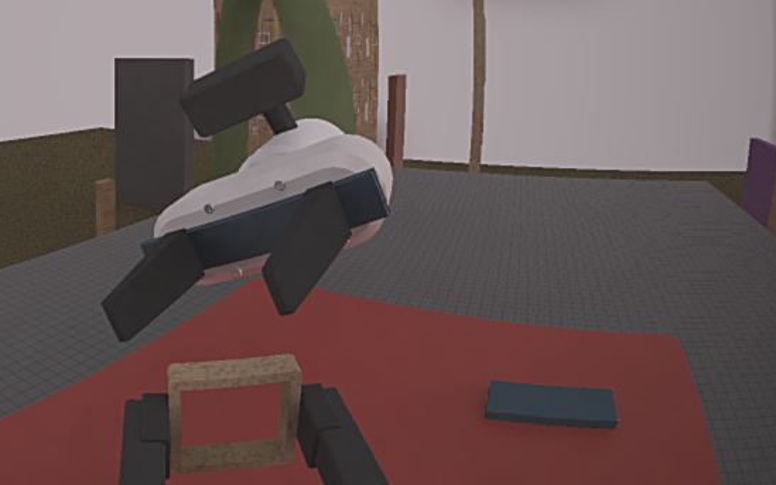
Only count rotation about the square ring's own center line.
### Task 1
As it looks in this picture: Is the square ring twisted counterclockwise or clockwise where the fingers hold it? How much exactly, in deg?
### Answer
Counterclockwise, 2°
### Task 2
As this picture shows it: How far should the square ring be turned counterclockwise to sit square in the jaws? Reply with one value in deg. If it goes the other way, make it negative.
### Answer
-2
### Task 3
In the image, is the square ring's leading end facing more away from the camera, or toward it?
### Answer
Away
